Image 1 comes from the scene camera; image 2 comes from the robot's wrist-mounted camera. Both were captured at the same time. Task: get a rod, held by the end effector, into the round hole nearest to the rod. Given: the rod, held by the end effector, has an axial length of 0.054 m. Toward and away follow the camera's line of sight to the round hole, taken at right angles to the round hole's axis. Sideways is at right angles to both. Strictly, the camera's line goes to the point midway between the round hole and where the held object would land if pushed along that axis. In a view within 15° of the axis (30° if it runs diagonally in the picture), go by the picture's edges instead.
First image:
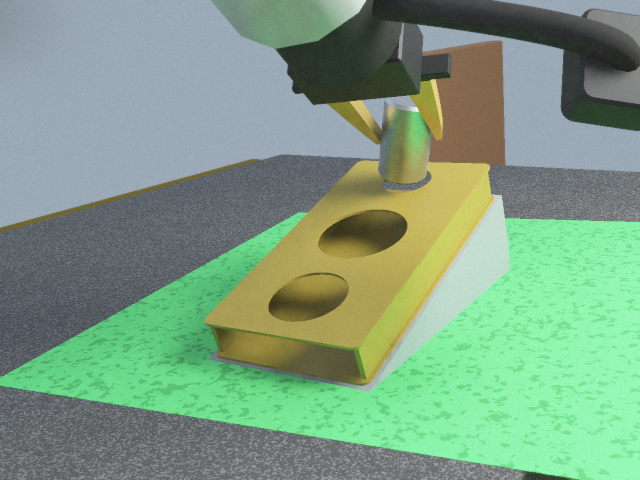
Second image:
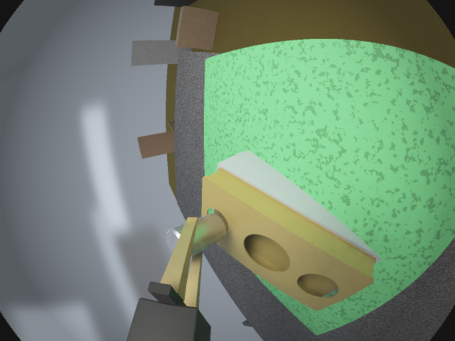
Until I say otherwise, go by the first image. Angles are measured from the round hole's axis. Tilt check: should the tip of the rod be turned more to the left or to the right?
right
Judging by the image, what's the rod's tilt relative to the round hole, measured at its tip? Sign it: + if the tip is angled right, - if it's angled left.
-16°
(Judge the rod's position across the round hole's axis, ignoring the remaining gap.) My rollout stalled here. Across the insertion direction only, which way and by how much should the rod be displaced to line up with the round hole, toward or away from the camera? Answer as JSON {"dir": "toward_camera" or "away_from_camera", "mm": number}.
{"dir": "away_from_camera", "mm": 4.7}
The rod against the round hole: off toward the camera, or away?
toward the camera
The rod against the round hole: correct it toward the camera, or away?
away
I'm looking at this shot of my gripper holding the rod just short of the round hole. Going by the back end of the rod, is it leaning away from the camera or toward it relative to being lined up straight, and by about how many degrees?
Toward the camera, 6°
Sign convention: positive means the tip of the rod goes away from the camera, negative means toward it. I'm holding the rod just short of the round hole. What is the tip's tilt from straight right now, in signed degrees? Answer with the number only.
6
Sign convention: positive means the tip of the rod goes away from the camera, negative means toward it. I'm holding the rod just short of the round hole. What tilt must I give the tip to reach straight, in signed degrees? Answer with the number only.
-6
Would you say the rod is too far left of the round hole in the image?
Yes
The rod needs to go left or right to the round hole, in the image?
Right
